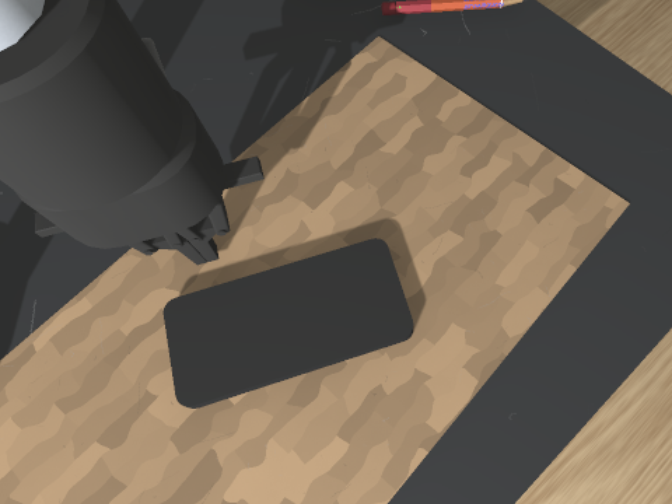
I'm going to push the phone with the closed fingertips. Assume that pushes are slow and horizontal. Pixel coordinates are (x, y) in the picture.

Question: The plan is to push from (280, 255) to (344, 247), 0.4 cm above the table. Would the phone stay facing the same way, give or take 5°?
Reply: Yes
